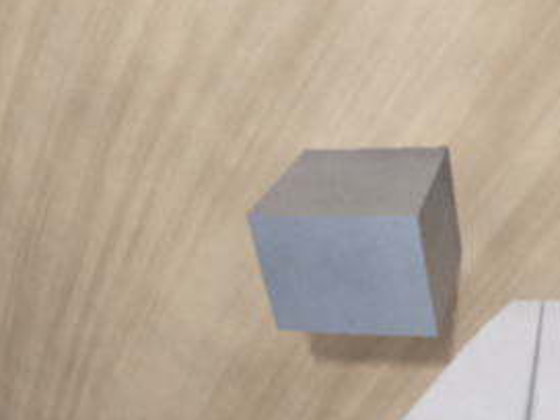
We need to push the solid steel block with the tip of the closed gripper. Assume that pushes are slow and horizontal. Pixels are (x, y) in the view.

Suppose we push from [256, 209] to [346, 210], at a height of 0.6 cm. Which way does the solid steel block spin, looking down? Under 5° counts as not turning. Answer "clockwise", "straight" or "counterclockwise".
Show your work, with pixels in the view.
In the view, it goes mostly right.
The center of mass is at [363, 236]. Projected to the push's height, it's at [378, 209].
The push's line passes through the center of mass.
Pushing right, through the center of mass, slides it with almost no turn.
Answer: straight
